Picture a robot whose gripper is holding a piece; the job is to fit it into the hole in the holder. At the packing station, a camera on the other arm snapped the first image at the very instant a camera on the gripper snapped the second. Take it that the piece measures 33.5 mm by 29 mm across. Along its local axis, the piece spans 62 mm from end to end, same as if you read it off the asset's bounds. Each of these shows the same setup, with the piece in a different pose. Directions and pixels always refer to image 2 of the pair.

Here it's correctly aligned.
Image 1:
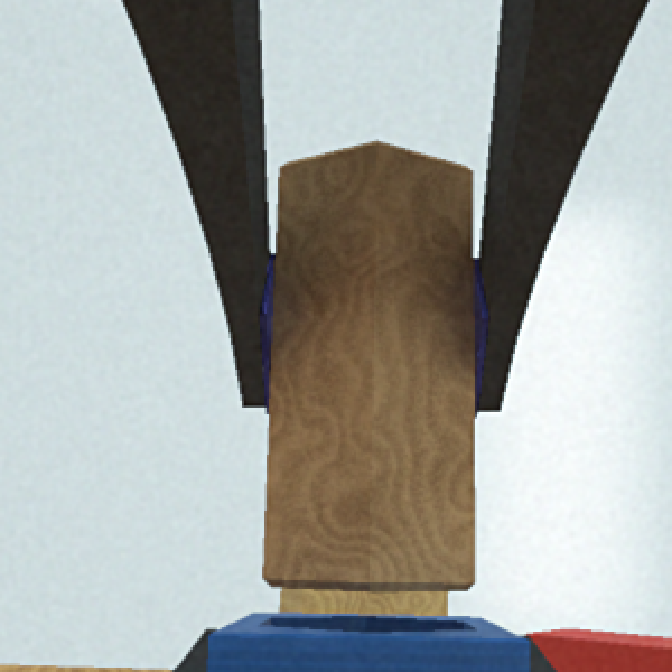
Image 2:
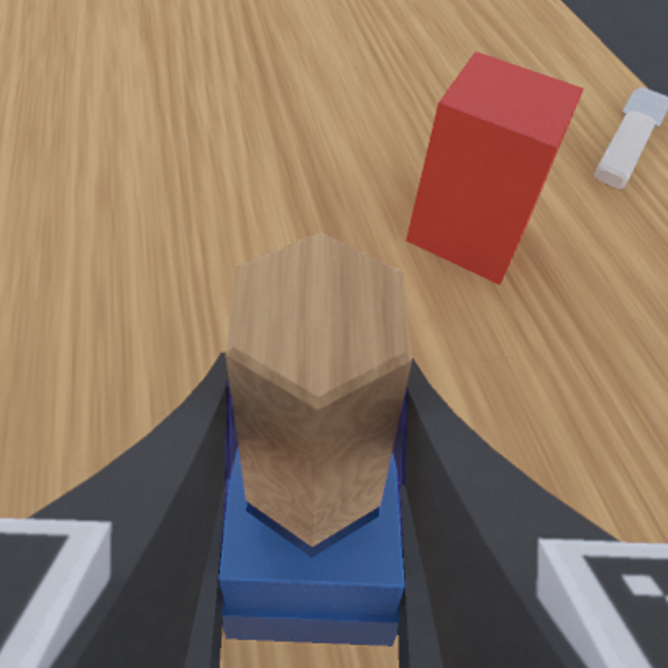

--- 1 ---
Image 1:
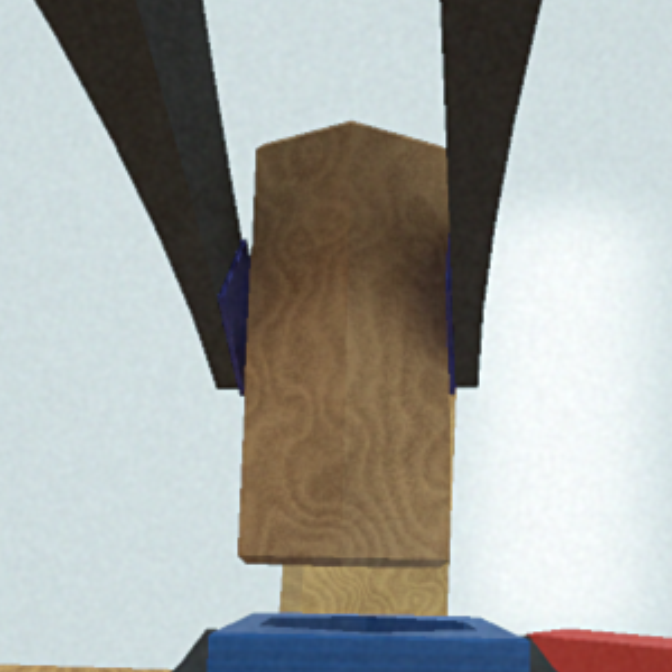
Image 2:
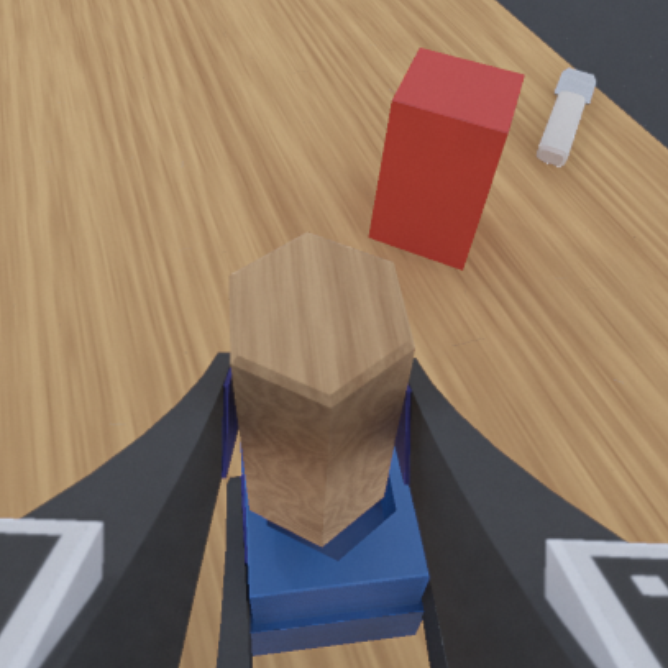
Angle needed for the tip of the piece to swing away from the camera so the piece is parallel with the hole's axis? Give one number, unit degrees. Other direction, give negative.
0
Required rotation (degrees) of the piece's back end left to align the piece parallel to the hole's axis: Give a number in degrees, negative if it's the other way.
0
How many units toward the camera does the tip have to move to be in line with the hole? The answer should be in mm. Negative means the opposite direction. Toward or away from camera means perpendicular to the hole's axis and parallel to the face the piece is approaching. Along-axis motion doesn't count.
-1
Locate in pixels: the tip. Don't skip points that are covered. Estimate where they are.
(312, 465)
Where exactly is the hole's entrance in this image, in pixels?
(327, 478)

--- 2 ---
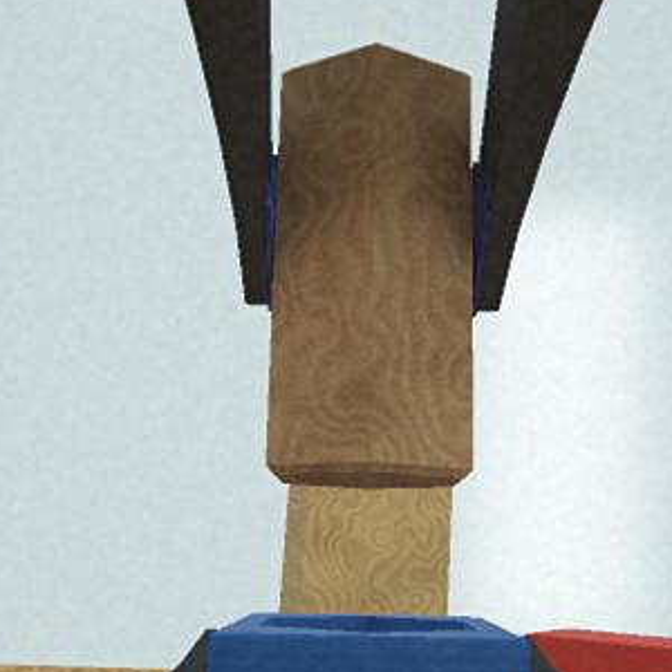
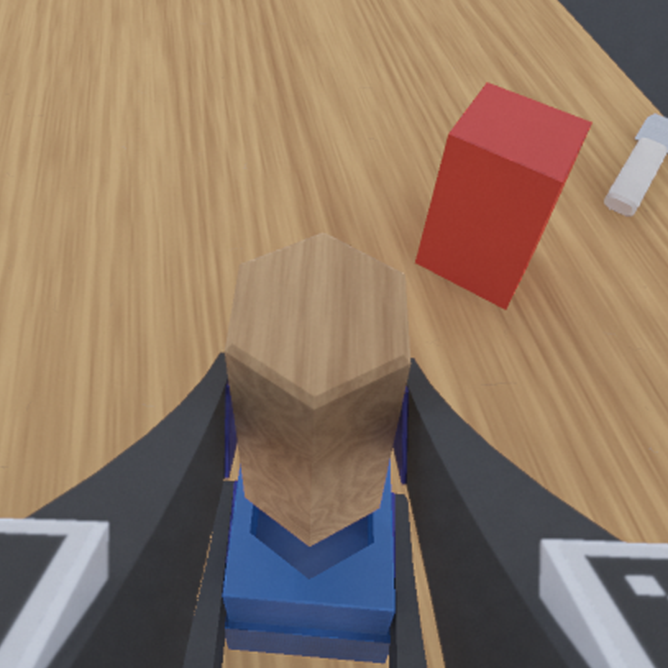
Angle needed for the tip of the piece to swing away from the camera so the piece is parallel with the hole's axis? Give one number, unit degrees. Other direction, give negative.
0
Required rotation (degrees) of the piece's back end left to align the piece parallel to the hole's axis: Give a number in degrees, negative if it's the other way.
0
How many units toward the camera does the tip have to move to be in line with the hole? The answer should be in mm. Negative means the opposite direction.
0
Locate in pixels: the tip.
(313, 464)
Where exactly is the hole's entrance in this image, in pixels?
(313, 499)
